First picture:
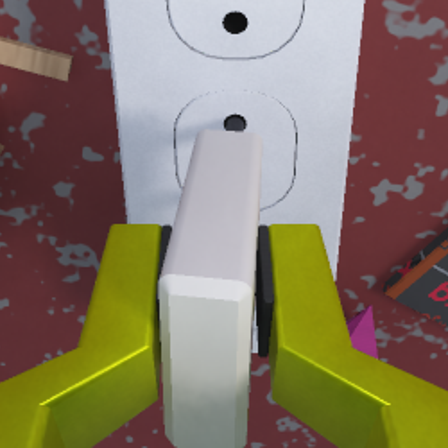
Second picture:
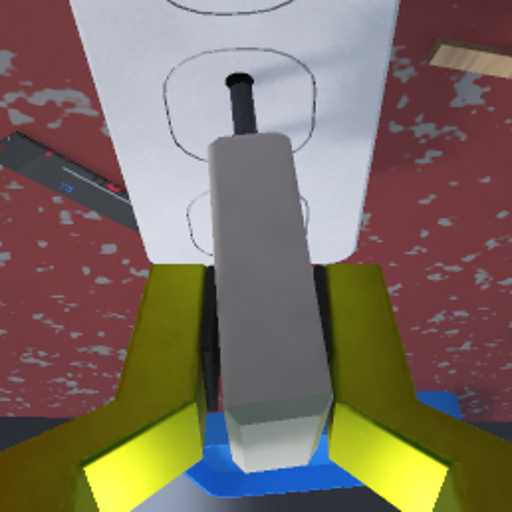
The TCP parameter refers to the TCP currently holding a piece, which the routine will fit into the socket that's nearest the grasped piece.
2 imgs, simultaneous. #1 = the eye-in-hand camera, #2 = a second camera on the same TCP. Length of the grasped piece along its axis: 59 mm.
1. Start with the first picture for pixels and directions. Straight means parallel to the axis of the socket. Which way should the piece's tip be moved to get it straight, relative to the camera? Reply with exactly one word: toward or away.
toward

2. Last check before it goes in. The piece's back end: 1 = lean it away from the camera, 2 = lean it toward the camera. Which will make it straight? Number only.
1

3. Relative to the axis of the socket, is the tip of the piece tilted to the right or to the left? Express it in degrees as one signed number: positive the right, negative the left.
+4

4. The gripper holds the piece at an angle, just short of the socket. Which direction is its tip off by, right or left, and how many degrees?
Right, 4 degrees
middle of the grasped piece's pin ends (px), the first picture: (234,156)
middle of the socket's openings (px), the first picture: (235,155)
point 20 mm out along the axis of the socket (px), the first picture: (234,213)
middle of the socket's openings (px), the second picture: (241,112)
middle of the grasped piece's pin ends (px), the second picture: (241,115)
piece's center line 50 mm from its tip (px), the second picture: (271,381)
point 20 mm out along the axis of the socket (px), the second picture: (243,197)
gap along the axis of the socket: 0.8 mm
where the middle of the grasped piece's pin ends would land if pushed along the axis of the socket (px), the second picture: (241,112)
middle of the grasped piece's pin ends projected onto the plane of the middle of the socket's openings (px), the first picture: (234,154)
